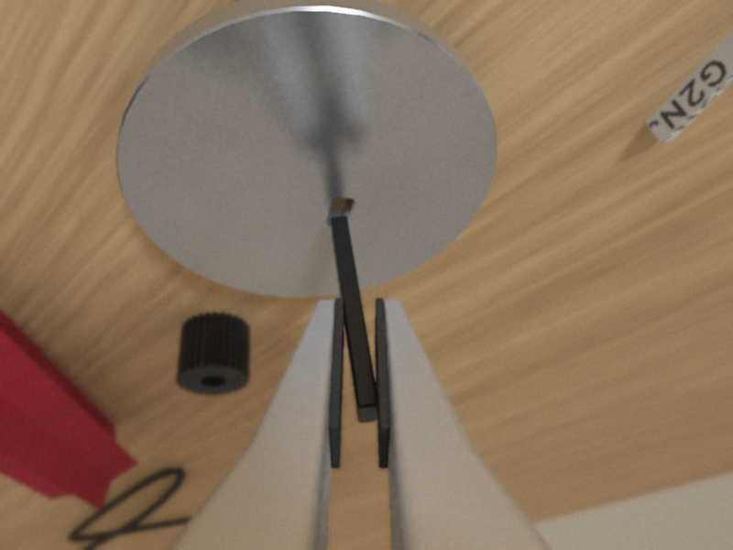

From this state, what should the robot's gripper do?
Turn the grasped rectangular peg 14.6° clockwise, as seen from its rear end. Then push it straight in.

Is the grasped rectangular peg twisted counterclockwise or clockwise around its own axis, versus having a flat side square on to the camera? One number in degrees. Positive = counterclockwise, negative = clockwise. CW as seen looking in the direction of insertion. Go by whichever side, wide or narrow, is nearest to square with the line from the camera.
-3.6
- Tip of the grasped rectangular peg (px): (339, 227)
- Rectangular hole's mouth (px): (339, 214)
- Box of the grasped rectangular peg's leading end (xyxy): [332, 215, 345, 238]
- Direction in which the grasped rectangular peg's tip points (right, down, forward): [-0.14, -0.81, 0.57]
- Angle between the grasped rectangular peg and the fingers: 18.3°
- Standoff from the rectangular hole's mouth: 4 mm
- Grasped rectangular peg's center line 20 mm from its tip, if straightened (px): (350, 311)
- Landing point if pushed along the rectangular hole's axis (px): (337, 213)
